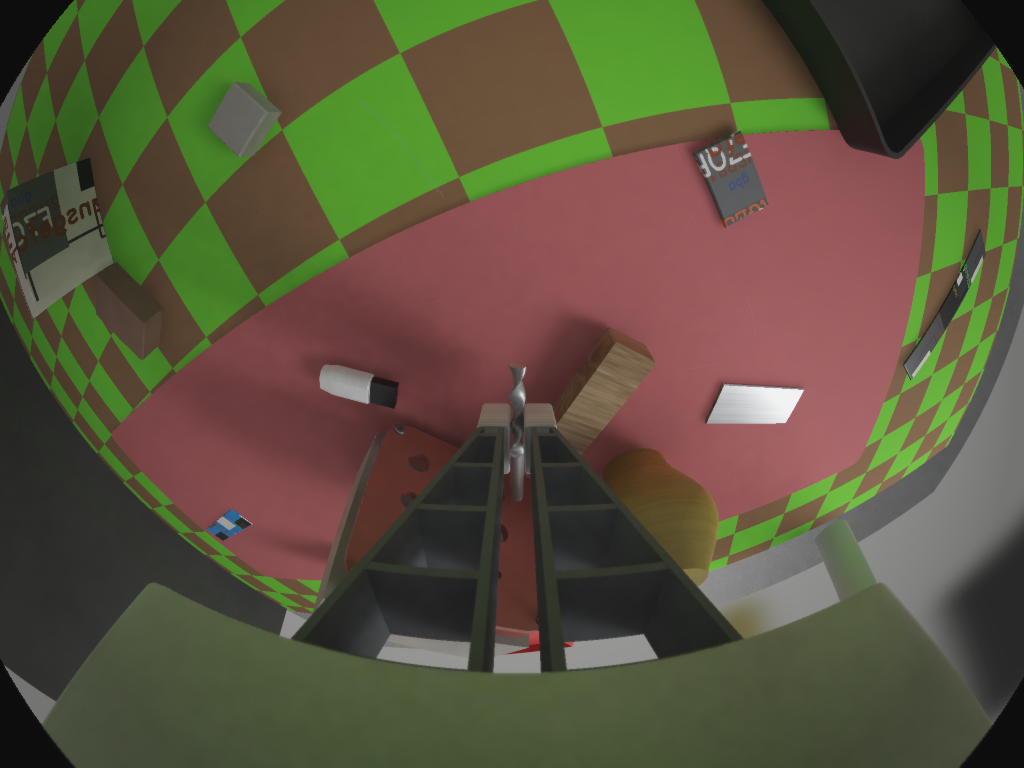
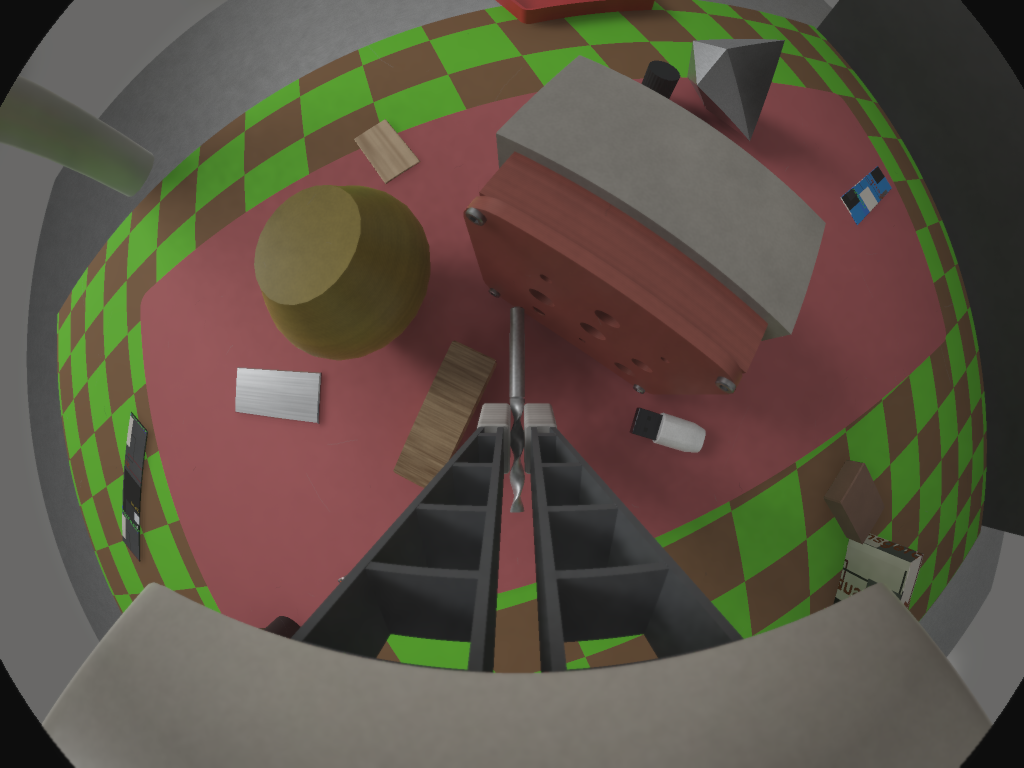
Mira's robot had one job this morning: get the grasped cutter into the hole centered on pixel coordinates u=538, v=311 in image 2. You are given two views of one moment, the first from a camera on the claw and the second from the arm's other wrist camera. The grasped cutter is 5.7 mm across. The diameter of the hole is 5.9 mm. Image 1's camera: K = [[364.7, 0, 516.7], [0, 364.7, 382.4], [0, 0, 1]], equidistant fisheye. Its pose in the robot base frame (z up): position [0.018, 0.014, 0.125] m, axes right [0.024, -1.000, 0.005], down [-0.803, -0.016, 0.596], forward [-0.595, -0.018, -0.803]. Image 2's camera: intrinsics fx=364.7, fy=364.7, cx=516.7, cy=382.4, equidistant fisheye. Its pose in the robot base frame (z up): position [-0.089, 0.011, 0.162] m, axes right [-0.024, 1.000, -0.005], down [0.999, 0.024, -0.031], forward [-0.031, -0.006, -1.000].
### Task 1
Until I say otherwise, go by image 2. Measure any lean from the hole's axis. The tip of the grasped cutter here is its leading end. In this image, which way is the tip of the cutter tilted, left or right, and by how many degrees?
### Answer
Left, 33 degrees
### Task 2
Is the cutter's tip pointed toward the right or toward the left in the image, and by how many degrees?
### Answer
Toward the left, 33°
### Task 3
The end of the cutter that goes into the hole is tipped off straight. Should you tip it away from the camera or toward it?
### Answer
toward
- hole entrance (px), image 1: (499, 494)
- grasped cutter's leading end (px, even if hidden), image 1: (517, 497)
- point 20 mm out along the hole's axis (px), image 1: (523, 472)
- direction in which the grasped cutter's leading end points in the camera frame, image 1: [0.00, 0.76, 0.65]
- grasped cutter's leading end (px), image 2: (517, 308)
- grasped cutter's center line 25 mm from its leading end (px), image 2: (517, 372)
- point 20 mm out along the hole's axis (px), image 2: (509, 353)
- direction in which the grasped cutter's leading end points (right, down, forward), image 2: [0.00, -0.99, 0.10]
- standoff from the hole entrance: 3.7 mm
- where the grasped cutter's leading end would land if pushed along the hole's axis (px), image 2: (522, 300)
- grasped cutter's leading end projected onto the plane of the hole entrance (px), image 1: (512, 500)
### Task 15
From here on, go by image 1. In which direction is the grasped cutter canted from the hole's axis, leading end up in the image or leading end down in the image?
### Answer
down
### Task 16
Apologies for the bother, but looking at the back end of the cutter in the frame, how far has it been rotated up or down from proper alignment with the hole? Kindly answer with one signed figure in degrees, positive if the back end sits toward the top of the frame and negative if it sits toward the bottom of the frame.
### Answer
+24°
